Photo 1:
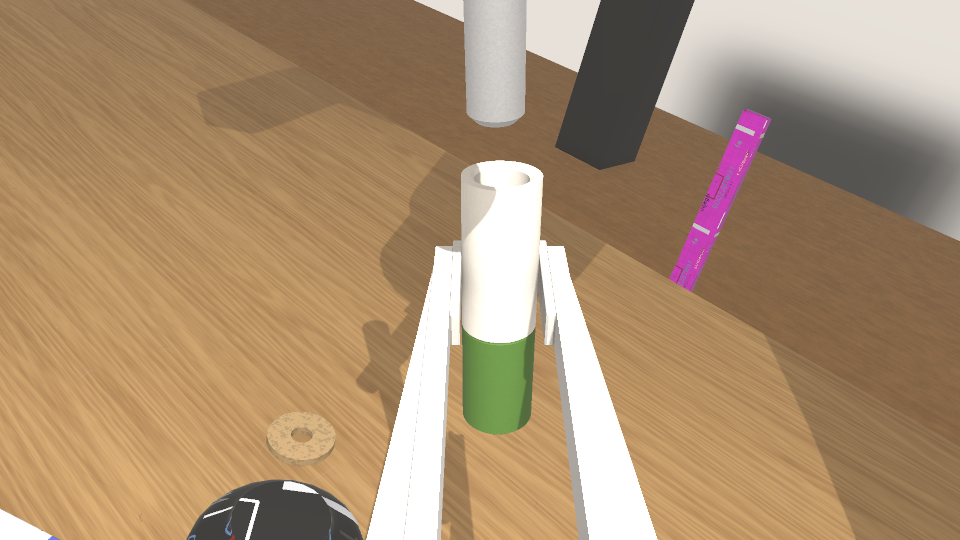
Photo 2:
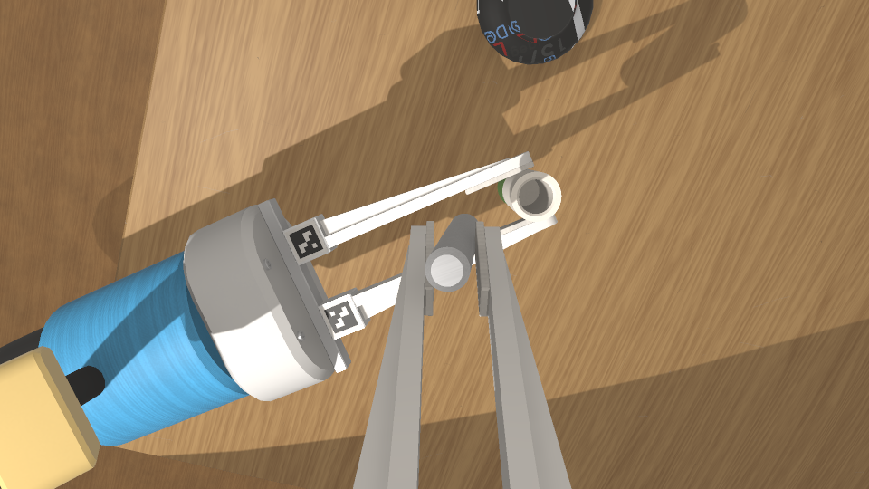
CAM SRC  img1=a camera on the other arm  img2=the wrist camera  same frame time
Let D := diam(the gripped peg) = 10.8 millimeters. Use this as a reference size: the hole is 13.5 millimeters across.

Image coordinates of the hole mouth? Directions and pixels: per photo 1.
x=501, y=175

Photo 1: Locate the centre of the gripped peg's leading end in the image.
x=495, y=119

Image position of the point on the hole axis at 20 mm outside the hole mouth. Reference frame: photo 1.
x=503, y=91

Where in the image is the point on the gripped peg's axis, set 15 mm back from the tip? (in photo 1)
x=495, y=38

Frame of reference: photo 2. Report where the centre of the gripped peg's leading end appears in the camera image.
x=464, y=228

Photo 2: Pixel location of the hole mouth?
x=536, y=196

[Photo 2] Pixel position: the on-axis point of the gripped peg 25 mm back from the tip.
x=461, y=237

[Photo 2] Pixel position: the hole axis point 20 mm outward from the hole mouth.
x=543, y=200

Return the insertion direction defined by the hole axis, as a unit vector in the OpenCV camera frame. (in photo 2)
[0.02, -0.14, 0.99]

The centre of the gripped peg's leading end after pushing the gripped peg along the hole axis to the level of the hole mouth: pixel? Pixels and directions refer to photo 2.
x=463, y=221

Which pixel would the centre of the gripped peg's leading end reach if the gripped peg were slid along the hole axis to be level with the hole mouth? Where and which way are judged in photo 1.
x=494, y=229

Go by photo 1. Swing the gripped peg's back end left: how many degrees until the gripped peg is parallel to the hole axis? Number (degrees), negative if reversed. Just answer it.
-1

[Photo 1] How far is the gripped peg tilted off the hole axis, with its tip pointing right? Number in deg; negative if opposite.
1

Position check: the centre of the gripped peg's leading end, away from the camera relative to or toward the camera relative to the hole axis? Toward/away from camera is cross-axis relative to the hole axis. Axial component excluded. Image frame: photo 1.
toward

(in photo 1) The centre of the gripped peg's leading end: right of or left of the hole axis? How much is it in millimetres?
left, 1.5 mm

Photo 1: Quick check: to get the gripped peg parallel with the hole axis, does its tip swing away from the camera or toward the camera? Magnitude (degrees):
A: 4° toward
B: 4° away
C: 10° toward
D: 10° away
A

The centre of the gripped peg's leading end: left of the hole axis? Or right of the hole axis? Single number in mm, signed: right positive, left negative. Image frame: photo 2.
-28.4
